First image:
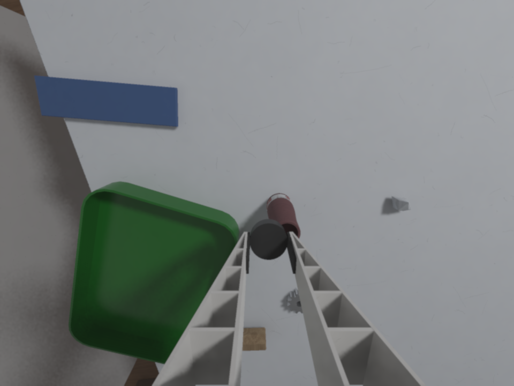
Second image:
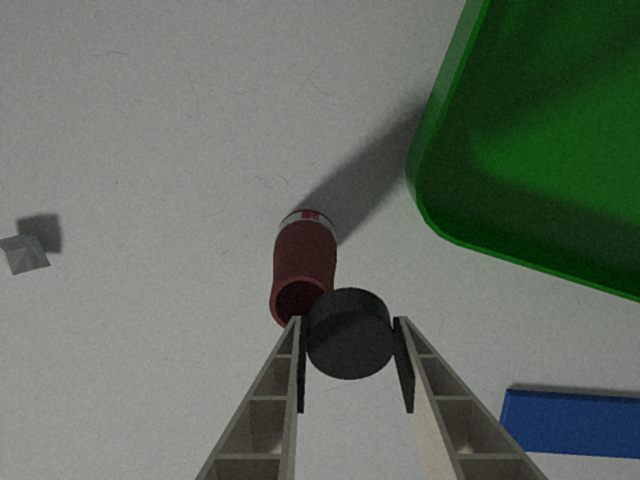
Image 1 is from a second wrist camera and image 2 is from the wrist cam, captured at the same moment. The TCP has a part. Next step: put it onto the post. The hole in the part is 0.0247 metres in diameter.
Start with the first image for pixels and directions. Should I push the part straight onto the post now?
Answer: No. Tilt the part's back end 9° further from the camera, pivoting on its leading end. Move the part 16 mm to the right and 5 mm further from the camera. Then push it straight on.
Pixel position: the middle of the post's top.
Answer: (286, 233)
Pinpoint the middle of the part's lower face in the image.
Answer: (267, 236)
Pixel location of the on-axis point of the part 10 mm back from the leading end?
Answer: (268, 240)
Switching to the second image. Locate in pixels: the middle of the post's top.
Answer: (301, 305)
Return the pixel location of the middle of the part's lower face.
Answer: (348, 321)
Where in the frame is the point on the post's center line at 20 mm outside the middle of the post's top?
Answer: (299, 332)
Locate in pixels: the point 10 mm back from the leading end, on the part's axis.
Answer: (349, 339)
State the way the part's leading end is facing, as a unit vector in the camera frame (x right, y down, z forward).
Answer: [0.00, -0.49, 0.87]
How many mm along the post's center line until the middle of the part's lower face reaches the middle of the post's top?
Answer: 8 mm
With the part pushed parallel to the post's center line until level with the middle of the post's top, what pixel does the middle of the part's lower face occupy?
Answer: (347, 310)
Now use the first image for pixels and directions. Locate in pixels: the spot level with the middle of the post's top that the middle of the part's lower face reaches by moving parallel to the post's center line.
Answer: (267, 231)
